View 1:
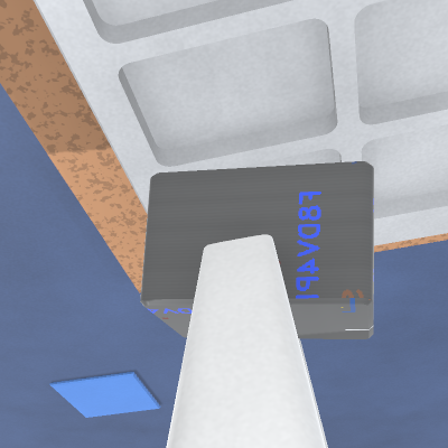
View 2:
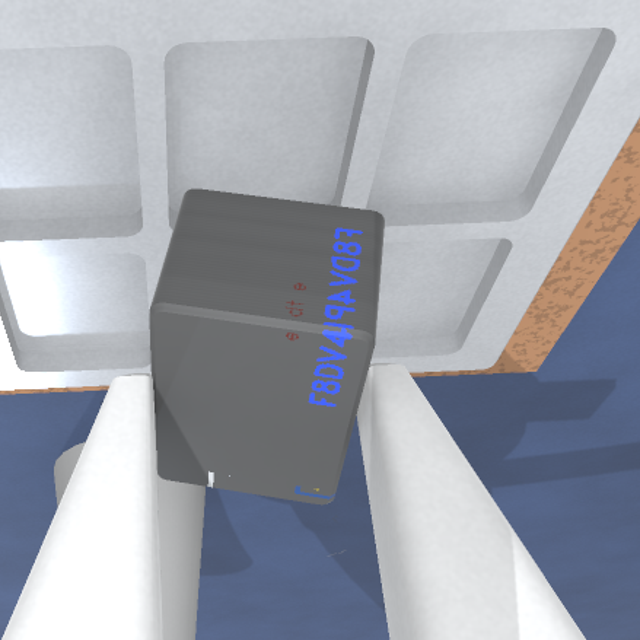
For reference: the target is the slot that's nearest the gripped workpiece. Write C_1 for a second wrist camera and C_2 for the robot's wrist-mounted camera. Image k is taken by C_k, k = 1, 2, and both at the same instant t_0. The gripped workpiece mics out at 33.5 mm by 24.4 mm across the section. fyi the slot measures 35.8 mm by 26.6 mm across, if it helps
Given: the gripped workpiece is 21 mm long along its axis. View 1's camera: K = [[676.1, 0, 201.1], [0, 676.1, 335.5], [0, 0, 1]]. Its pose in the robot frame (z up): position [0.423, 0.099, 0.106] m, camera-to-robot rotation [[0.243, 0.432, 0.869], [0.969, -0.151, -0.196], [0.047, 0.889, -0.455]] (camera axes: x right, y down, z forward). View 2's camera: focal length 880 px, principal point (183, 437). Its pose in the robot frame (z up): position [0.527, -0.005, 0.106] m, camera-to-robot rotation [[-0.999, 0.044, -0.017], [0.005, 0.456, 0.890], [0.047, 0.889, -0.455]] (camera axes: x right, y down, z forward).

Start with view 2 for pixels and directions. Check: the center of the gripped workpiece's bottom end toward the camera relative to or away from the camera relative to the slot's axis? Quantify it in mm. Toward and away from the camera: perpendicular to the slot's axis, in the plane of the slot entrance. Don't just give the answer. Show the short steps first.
View 2: leading end at (272, 297), slot at (260, 147)
View 1: leading end at (268, 198), slot at (233, 101)
Let g be the gap along the axis, d the offset away from view 2's camera, and s the offset to the right in view 2
s ≈ -0.8 mm
In view 2 it looks 19.2 mm out along the axis: 0.71 g + 0.7 d = 19.2
In view 1 it looks 4.2 mm across the axis (right is positive): 0.96 d - 0.28 s = 4.2
Solving: g = 23.0 mm, d = 4.1 mm
So: Away, 4.1 mm
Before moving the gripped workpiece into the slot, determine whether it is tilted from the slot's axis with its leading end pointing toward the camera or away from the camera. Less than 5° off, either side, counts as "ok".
Away
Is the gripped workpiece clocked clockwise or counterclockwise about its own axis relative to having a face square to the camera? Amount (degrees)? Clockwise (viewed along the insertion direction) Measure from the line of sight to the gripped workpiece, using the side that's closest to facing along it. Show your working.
Across its leading end, its midline runs from (188, 286) to (358, 309)
Square to the camera, that would run from (188, 283) to (357, 312)
So it's rolled about 2° counterclockwise
So: Counterclockwise, 2°
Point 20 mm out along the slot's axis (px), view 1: (241, 189)
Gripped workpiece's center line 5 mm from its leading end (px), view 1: (267, 227)
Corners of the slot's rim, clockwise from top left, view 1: (113, 66), (327, 14), (338, 132), (160, 169)
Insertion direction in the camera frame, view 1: [-0.05, -0.89, 0.46]
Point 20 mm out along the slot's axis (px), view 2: (273, 260)
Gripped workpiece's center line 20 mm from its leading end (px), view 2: (251, 413)
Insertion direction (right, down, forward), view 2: [-0.05, -0.89, 0.46]
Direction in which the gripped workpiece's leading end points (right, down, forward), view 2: [0.19, -0.79, 0.59]
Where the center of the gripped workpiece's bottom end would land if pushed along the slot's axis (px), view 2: (257, 169)
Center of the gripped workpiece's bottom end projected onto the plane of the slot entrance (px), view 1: (256, 96)
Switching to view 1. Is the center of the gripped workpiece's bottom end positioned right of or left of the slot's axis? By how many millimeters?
Right, 4.2 mm
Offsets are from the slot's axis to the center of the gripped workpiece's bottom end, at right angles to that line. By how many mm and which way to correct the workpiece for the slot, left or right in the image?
4.2 mm left
